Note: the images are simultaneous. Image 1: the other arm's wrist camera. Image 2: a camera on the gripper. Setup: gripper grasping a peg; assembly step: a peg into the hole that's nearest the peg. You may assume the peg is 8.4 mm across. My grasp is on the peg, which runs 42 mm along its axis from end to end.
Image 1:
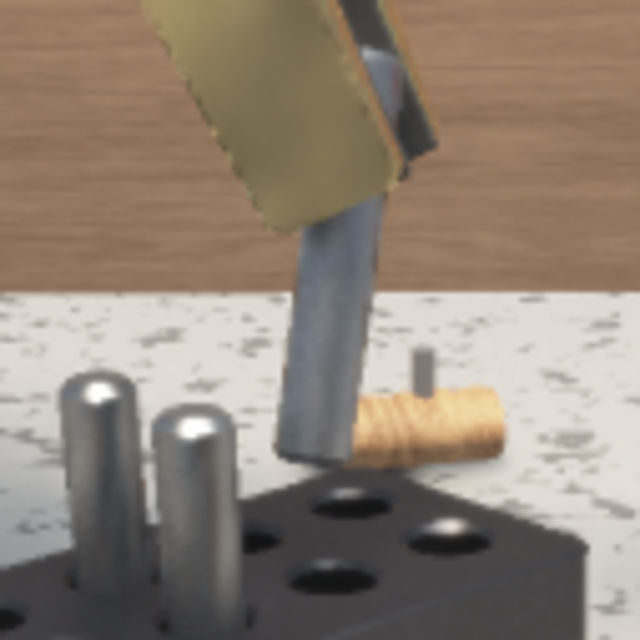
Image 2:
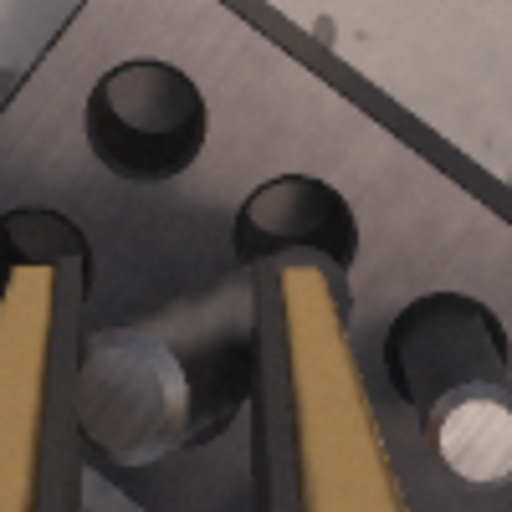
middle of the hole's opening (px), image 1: x=333, y=576
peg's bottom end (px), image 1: x=310, y=465
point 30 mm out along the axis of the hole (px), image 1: x=323, y=301
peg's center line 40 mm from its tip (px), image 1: x=362, y=75
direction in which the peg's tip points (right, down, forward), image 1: [-0.14, 0.97, 0.18]
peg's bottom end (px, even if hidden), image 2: x=306, y=295
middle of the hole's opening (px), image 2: x=295, y=236
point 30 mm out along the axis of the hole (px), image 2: x=310, y=333
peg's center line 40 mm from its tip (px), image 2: x=132, y=392
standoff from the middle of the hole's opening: 13 mm
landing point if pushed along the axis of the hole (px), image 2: x=300, y=257
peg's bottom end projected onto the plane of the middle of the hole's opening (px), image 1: x=315, y=577

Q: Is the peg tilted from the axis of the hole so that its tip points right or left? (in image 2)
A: right

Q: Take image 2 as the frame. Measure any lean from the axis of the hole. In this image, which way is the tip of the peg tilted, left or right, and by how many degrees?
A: Right, 19 degrees

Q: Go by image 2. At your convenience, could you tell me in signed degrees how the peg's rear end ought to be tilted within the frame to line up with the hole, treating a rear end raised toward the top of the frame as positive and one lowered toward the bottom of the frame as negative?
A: -6°

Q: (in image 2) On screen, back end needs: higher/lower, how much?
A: Lower, 6°

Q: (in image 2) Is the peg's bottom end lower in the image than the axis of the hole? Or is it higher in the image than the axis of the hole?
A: lower

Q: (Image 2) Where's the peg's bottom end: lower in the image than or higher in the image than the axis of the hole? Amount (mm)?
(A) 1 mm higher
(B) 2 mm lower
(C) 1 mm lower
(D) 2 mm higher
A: B

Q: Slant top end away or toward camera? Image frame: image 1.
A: toward

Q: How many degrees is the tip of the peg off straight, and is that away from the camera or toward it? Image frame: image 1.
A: 17°, toward the camera
